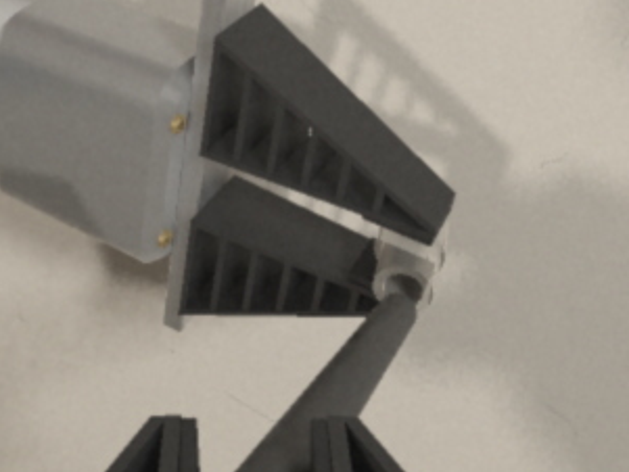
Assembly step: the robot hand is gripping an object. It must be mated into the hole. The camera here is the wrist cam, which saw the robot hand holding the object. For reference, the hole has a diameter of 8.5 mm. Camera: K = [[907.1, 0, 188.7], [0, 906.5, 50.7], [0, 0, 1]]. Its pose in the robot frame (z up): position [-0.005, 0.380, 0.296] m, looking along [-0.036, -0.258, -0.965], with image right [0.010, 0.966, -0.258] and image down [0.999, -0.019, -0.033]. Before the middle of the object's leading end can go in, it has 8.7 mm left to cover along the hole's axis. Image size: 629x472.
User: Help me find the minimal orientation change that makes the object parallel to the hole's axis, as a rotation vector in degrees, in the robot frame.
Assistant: [0, 29, 3]
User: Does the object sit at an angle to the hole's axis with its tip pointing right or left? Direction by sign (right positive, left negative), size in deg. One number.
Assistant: 6
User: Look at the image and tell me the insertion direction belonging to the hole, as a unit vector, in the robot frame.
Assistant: [-0.44, 0.09, -0.89]
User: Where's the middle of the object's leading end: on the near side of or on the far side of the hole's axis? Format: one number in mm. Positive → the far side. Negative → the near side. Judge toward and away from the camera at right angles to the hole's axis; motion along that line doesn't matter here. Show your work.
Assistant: Tip at (397, 312), hole at (402, 290)
Gap along the axis ≈ 8.7 mm
Pushed straight in, it lands at (402, 285)
Its miss has a component of 4.8 px to the near side
Scale that way ≈ 3.7 px/mm
Offset = 4.8 / 3.7 = 1.3 mm
Answer: -1.3
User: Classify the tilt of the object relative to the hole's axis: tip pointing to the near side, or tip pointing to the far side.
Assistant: Far side
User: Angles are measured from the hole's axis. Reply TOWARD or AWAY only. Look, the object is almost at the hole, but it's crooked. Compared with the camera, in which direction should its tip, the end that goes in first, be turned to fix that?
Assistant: TOWARD
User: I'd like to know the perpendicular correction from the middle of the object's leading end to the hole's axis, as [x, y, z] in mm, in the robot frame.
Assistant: [1.2, 0.1, -0.6]
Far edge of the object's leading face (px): (393, 330)
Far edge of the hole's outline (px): (400, 305)
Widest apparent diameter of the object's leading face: 41 px
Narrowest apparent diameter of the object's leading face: 37 px
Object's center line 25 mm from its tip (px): (377, 339)
